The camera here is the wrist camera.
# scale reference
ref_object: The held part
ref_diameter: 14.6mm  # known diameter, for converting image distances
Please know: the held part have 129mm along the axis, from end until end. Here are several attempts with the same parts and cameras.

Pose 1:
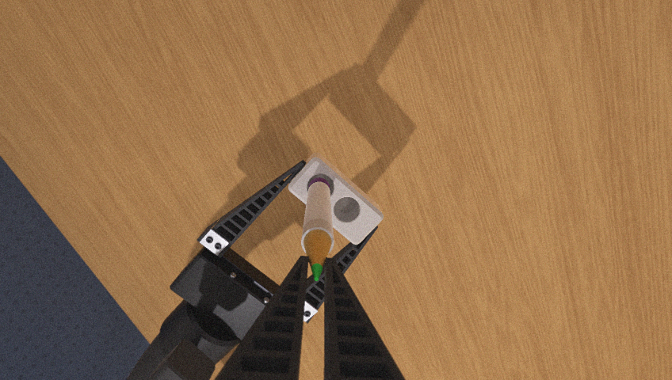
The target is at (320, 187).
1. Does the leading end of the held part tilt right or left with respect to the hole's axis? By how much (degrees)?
0°
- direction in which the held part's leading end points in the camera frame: [-0.04, -0.26, 0.96]

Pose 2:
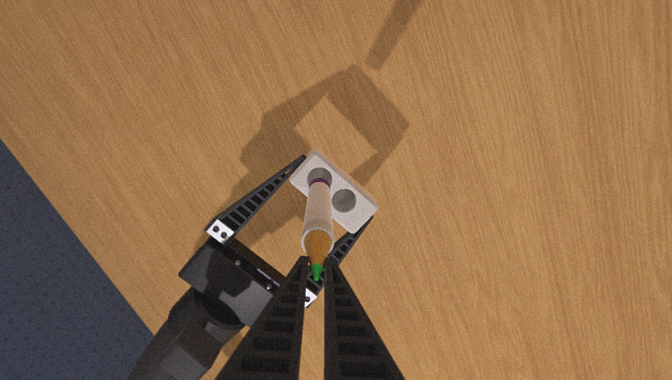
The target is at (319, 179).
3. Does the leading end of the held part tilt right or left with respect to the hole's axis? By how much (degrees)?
0°
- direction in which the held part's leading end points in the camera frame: [-0.03, -0.26, 0.97]

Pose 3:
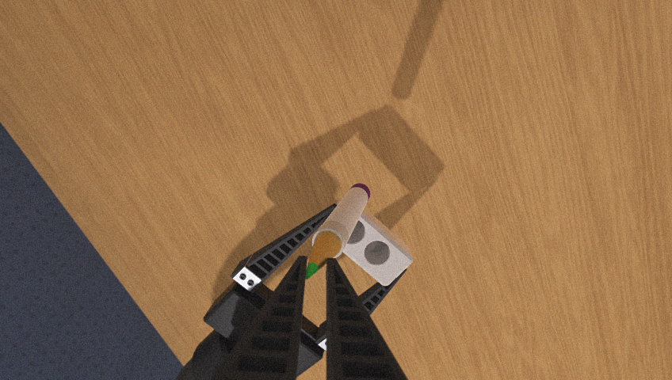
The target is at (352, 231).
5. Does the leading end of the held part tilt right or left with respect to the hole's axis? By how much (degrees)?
11° right
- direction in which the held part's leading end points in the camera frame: [0.21, -0.23, 0.95]

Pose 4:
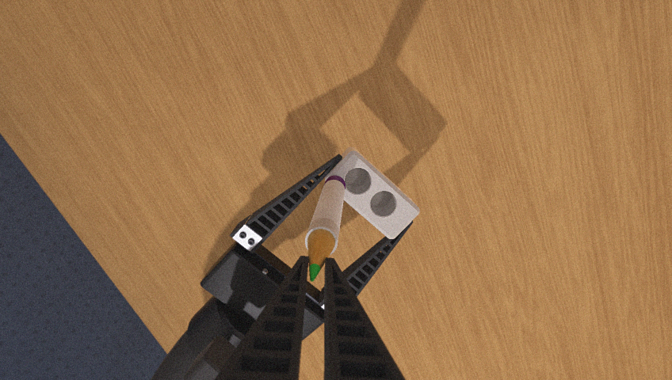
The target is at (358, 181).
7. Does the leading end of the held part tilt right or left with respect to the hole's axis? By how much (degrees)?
6° right
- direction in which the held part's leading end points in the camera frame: [0.06, -0.27, 0.96]

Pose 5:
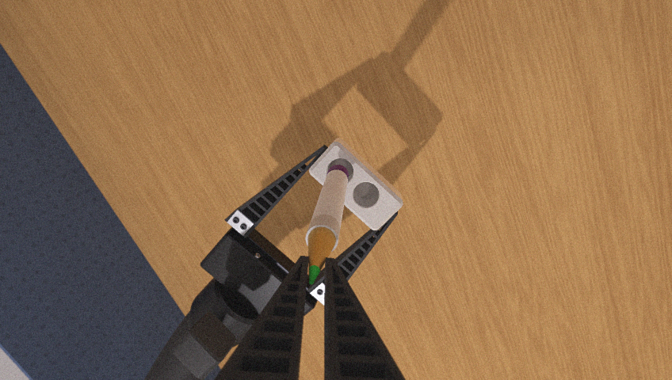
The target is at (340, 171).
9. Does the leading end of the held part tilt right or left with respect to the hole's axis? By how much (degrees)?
1° left
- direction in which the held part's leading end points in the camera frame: [0.08, -0.34, 0.94]
